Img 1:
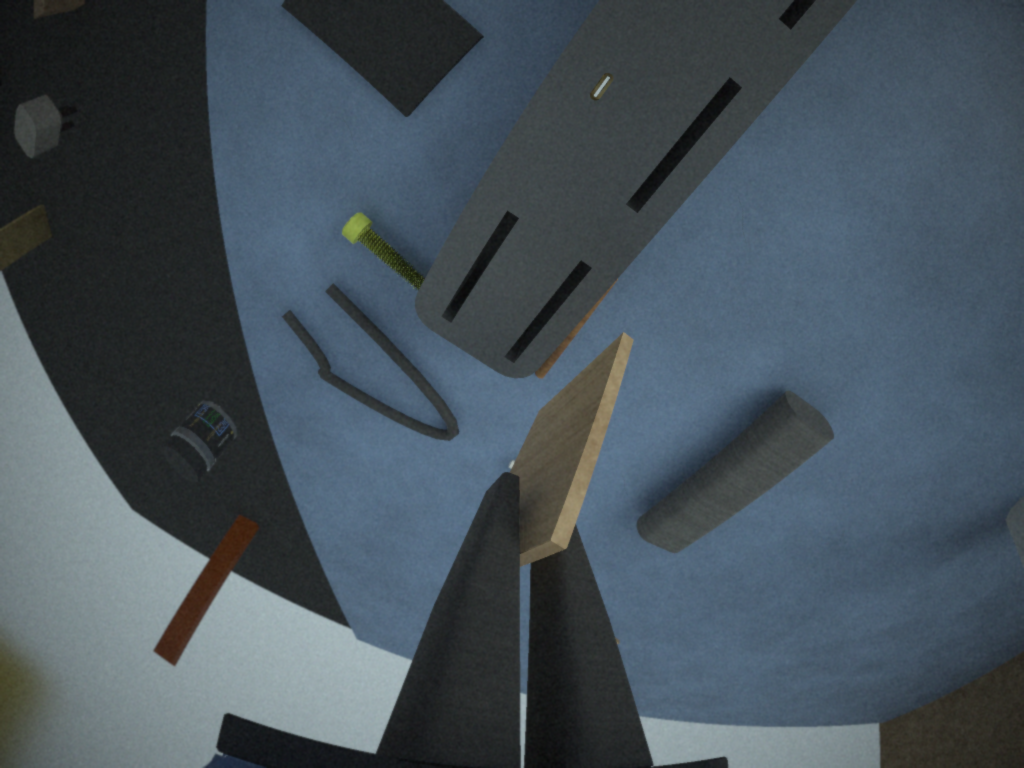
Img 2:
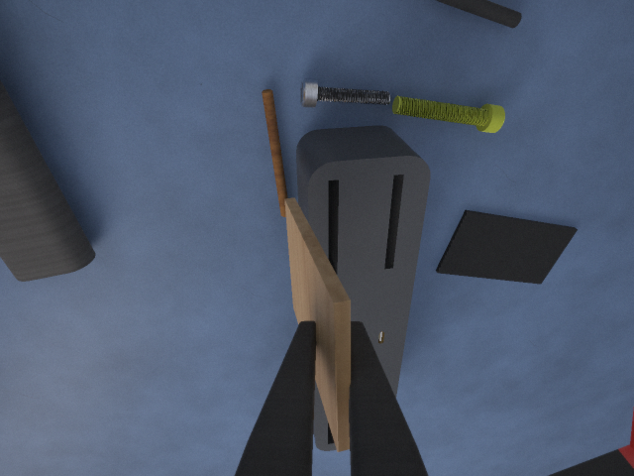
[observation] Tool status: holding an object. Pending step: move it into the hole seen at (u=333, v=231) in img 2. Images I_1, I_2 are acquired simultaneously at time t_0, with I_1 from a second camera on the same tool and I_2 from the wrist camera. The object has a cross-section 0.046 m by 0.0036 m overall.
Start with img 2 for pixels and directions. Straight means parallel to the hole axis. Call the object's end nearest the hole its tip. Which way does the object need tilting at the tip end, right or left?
Right

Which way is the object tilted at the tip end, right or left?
Left

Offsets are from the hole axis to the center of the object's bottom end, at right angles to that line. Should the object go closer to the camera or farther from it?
Farther

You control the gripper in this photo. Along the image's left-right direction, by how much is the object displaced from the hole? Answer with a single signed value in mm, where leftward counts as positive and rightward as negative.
+17.7 mm

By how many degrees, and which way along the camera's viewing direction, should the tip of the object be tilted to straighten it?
6° toward the camera

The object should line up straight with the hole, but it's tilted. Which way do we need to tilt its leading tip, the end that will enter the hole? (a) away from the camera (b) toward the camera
b
